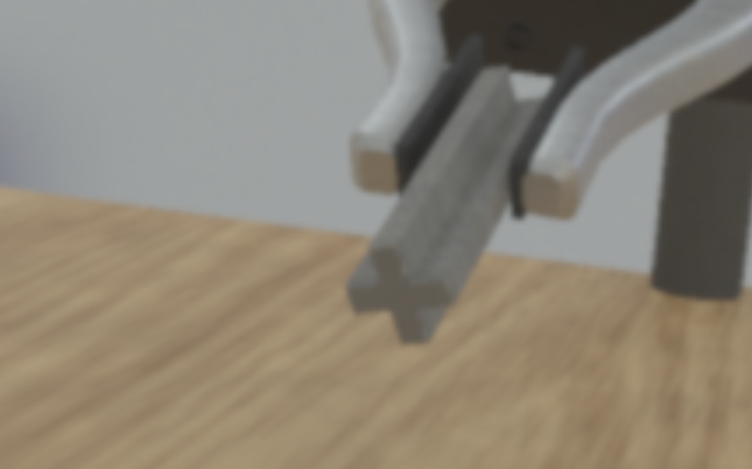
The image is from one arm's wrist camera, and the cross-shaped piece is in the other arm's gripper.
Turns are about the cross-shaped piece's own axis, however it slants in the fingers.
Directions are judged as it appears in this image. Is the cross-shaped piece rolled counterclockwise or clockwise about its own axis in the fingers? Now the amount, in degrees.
Counterclockwise, 14 deg
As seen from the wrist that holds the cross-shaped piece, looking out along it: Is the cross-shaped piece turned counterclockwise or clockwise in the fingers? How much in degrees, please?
Clockwise, 14 deg
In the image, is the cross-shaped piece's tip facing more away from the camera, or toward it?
Toward
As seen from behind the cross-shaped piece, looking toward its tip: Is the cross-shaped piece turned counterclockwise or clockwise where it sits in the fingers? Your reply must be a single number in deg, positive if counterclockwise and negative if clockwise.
-14
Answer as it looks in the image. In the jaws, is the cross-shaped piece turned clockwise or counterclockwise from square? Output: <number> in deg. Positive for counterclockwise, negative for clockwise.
+14
